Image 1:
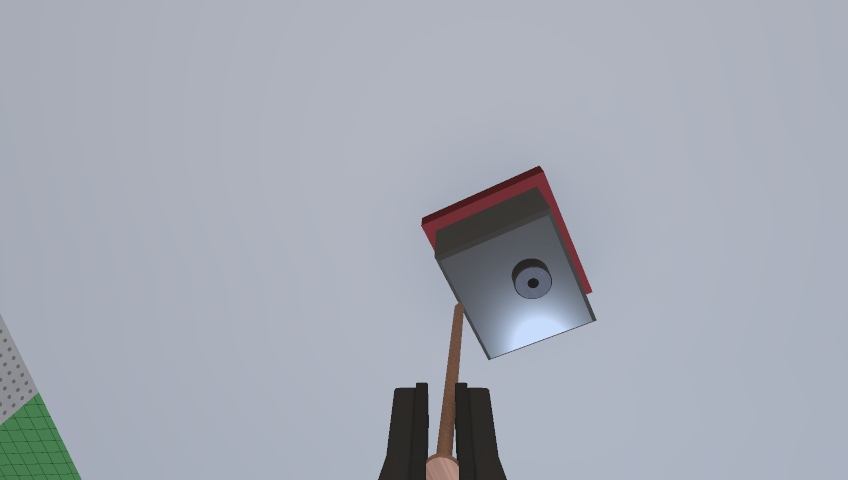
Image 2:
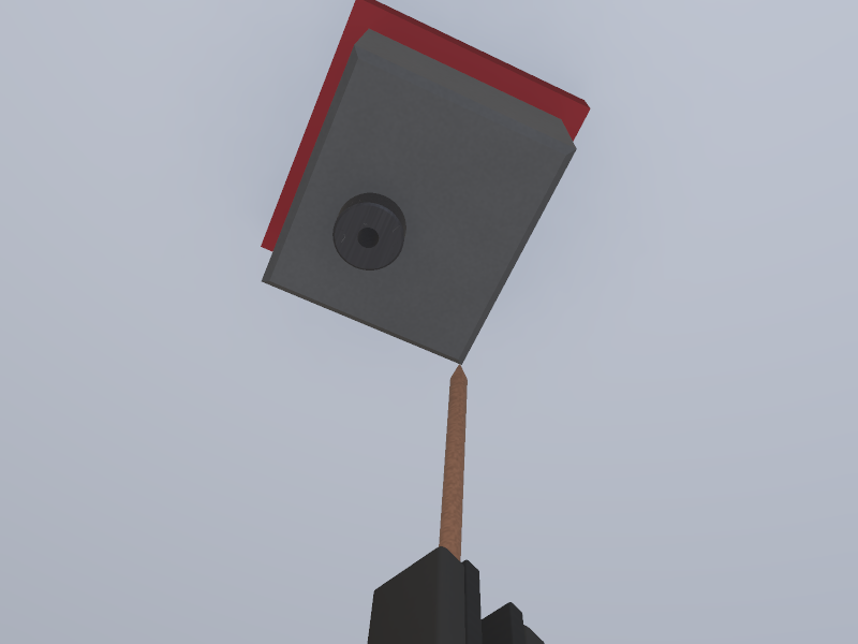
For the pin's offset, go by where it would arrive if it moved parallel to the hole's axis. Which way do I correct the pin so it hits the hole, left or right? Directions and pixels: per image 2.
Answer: left
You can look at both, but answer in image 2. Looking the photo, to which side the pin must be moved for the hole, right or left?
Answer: Left
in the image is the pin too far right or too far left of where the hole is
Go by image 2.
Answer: too far right
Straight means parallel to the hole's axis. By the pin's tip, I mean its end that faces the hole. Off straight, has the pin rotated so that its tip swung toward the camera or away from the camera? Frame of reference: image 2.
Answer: Toward the camera
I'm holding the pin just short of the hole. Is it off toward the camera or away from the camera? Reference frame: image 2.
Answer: It's off away from the camera.
